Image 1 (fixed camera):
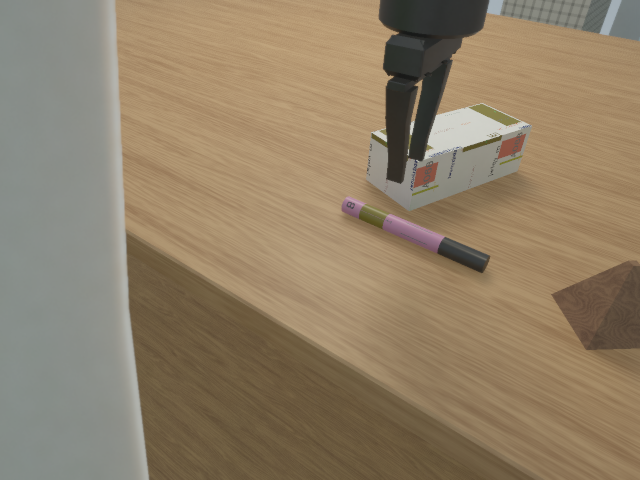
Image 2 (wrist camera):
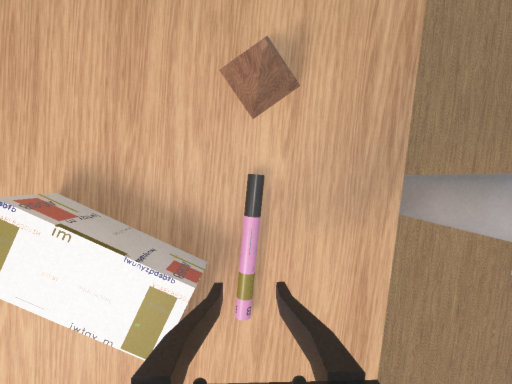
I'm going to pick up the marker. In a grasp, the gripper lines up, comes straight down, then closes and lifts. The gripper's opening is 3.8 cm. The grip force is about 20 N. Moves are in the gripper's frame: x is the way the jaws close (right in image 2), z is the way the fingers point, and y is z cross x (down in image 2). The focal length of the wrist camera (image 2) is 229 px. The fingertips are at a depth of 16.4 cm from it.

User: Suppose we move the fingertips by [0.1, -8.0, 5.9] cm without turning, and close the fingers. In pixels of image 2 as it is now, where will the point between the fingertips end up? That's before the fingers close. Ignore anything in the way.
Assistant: [250, 178]

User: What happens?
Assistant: It's held firmly, and lifts cleanly.

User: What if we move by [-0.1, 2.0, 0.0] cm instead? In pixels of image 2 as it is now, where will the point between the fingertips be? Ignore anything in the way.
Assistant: [248, 317]

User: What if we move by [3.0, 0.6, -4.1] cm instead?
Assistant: [305, 337]

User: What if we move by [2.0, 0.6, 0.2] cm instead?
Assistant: [277, 297]

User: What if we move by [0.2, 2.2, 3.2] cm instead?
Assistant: [252, 297]

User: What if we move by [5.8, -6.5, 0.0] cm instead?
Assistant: [331, 200]

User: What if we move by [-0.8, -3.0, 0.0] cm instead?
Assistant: [239, 249]
